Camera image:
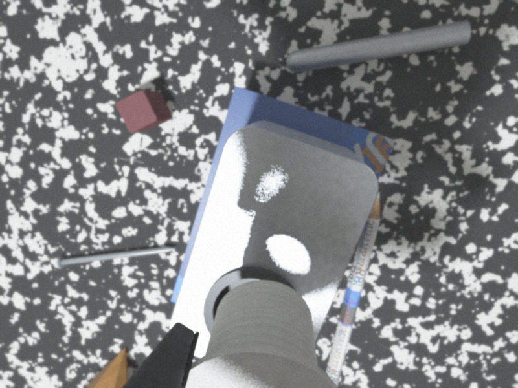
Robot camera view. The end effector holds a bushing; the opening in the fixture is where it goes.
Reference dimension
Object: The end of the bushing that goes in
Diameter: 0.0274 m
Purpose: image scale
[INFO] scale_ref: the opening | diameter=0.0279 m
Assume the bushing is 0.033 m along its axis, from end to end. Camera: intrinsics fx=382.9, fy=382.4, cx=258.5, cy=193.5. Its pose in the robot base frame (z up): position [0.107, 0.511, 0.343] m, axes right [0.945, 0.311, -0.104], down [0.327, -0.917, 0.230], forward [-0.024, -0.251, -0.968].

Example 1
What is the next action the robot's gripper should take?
Swing the bushing's rear end 3° to the left and 5° toward the viewer, pivoting on its leading end. Move the bushing 4 mm to the left and 12 mm away from the viewer. Then push it straight in.
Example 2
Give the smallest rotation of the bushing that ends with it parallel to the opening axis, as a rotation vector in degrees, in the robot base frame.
[-4, -4, 0]
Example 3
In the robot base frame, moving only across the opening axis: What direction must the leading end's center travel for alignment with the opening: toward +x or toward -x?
-x
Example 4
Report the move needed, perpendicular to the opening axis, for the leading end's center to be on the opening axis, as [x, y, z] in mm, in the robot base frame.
[-2.1, -12.2, 0.0]
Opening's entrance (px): (252, 316)
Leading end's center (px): (263, 322)
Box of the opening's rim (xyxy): [212, 278, 293, 351]
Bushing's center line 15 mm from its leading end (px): (260, 361)
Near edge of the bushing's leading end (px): (272, 281)
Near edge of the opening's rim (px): (259, 279)
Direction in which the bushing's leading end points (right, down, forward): [0.06, -0.32, 0.95]
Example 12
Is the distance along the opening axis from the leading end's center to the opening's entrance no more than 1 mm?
No
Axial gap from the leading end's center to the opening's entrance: 21 mm
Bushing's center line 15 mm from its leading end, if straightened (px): (258, 356)
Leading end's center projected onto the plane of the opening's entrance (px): (269, 287)
